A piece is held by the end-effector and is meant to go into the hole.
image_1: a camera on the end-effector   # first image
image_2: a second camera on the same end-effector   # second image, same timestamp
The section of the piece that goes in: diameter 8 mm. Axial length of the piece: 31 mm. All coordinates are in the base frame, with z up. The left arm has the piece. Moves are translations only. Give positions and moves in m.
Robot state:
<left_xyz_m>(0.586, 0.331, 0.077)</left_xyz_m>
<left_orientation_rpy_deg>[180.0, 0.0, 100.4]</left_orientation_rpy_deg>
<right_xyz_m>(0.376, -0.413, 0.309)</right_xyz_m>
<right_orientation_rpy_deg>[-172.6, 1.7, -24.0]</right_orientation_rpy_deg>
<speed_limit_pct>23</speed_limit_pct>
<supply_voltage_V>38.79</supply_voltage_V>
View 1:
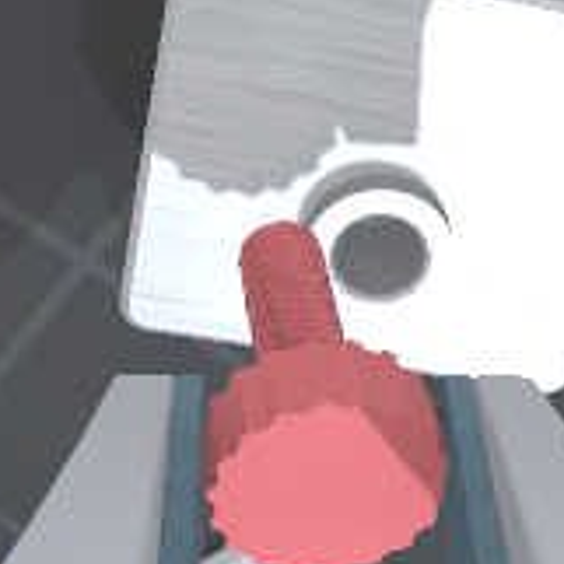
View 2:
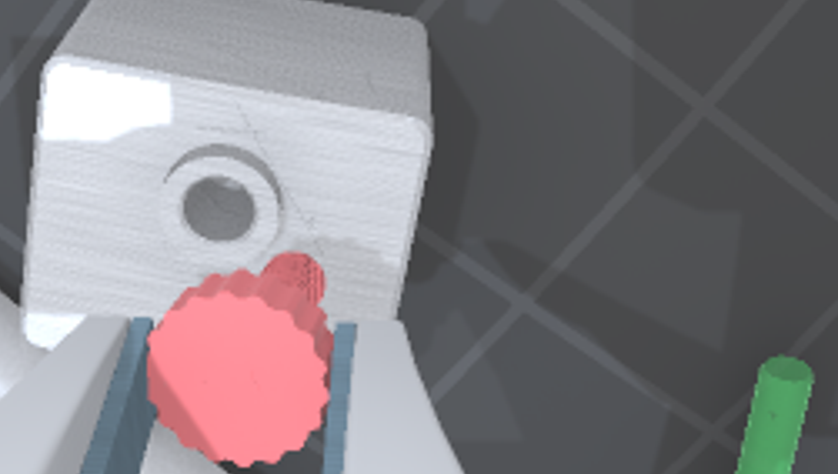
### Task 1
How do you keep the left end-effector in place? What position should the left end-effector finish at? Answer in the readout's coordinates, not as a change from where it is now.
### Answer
(0.586, 0.331, 0.077)
